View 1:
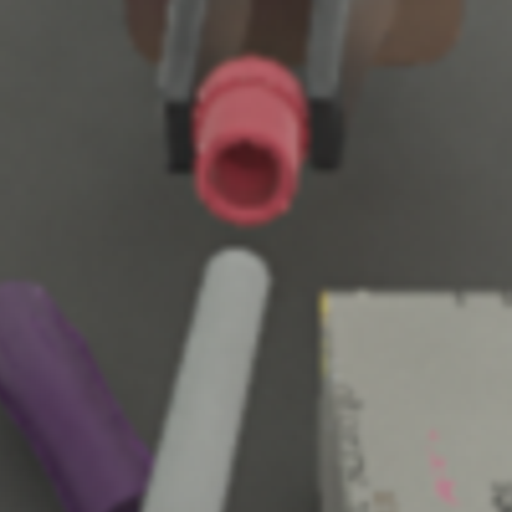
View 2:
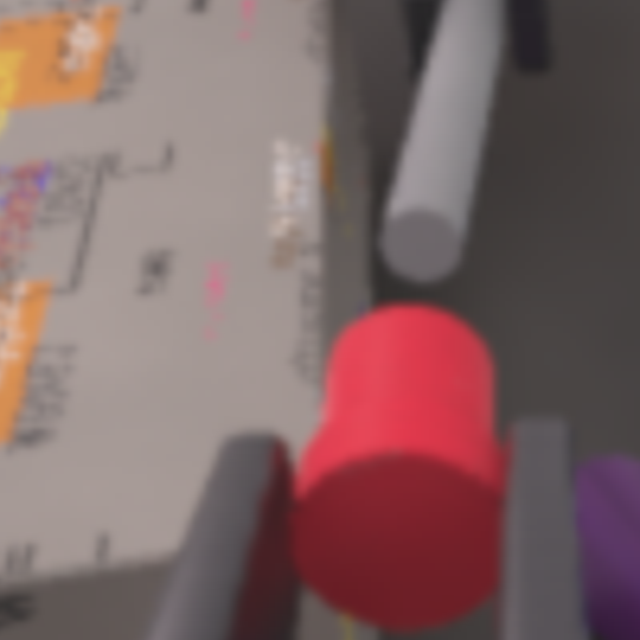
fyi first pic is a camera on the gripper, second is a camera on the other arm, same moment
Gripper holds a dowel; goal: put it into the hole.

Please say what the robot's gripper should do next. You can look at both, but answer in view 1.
Swing the dowel's tail end 3 degrees right and 3 degrees toward the camera, pivoting on its tip. Move the dowel 2 mm toward the camera. Then slide it straight in.
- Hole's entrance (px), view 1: [245, 178]
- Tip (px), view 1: [237, 278]
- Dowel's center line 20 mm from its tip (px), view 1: [217, 362]
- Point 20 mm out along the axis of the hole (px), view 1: [238, 239]
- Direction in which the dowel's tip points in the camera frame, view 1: [0.06, -0.66, 0.74]
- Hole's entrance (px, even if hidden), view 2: [411, 376]
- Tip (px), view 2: [421, 244]
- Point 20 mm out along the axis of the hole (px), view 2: [417, 262]
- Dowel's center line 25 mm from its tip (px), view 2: [444, 144]
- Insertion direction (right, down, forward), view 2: [0.09, 0.60, -0.80]
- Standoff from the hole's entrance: 27 mm
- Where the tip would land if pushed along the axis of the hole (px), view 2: [412, 395]
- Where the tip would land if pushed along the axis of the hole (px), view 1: [247, 191]
